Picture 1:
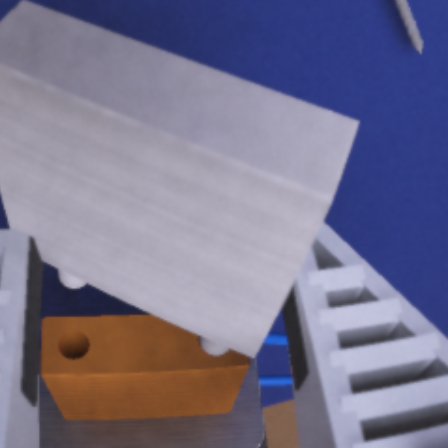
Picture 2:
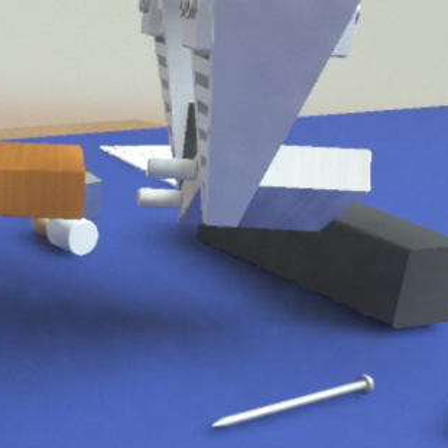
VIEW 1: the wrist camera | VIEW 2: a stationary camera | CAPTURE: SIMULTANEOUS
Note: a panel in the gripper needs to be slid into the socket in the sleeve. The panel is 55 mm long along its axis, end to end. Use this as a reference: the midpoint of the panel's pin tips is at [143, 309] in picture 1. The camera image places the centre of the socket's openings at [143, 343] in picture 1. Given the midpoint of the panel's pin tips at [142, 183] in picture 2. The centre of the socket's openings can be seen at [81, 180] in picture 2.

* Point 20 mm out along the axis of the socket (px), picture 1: [141, 302]
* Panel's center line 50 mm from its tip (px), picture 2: [323, 193]
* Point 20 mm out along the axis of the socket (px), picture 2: [153, 183]
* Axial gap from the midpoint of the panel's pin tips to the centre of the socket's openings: 16.9 mm
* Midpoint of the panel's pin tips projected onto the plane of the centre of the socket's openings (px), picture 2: [81, 180]
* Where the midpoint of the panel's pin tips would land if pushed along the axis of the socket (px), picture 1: [144, 343]
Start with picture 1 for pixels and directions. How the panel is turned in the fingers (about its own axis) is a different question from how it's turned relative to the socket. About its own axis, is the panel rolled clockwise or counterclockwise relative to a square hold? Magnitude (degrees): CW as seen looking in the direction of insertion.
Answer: Clockwise, 30°
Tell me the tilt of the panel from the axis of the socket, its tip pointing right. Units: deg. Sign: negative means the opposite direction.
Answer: -2
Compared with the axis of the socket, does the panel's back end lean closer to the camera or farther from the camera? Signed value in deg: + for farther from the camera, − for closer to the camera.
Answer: 0
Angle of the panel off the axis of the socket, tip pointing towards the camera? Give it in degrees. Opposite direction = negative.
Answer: 0
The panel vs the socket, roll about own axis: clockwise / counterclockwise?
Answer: Clockwise
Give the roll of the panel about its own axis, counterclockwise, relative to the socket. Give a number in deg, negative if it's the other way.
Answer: -29
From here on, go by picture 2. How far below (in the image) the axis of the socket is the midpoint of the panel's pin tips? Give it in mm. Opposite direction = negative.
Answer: 0.0
